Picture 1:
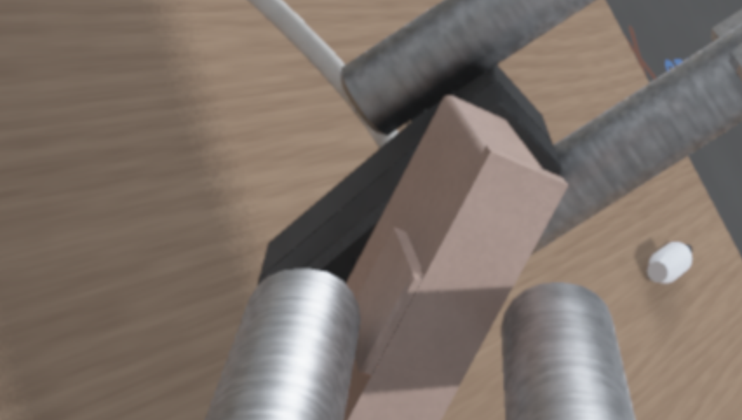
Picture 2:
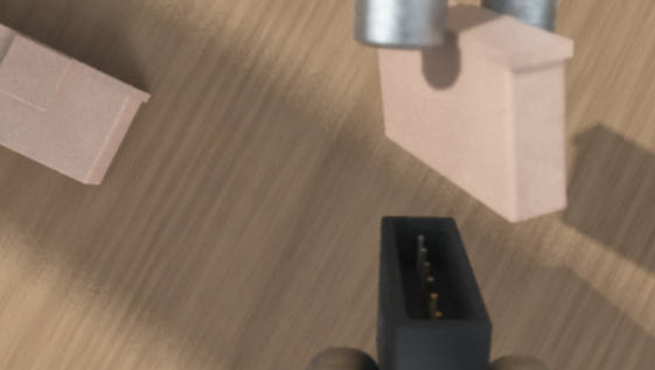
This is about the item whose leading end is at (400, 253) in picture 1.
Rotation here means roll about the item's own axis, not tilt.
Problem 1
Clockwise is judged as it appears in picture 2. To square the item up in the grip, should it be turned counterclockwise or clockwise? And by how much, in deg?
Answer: Counterclockwise, 24.3°
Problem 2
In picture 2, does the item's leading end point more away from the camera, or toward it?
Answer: Away
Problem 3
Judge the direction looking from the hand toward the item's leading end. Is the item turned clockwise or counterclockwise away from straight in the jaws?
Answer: Clockwise
